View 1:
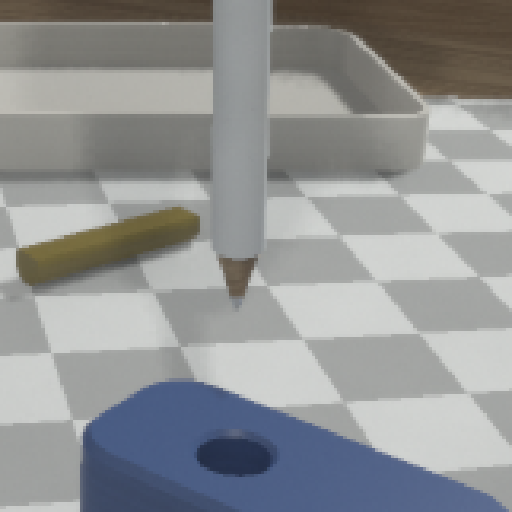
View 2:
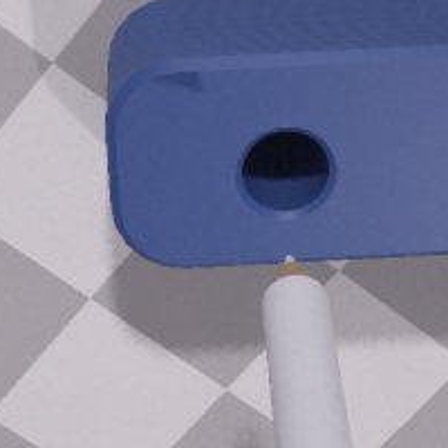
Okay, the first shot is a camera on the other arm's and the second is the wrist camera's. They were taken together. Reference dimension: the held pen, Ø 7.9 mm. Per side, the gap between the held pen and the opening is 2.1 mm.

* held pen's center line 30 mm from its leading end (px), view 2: (308, 403)
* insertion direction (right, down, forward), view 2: [-0.04, -0.49, 0.87]
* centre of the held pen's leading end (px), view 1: (236, 309)
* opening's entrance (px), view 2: (286, 174)
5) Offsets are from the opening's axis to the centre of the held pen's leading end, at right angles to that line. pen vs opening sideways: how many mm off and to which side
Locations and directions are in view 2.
1.8 mm, left
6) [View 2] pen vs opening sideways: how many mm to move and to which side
1.8 mm, right
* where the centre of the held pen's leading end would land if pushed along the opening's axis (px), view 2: (273, 176)
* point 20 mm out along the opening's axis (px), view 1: (245, 338)
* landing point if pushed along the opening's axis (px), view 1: (224, 448)
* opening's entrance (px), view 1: (234, 452)
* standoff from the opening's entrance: 24.3 mm
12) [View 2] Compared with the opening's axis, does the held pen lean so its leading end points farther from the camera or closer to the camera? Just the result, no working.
closer
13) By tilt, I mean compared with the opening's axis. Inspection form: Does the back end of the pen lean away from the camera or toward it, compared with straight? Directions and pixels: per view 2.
The back end leans 3.5° away from the camera.
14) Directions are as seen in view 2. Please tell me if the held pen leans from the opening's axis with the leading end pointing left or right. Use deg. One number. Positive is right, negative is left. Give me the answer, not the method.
1.9
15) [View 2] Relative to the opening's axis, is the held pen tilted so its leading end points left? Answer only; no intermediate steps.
no
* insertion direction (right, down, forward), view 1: [-0.04, 0.89, 0.45]
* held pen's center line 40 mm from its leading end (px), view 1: (241, 50)
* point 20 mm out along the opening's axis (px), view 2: (300, 240)
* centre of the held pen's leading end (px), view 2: (289, 258)
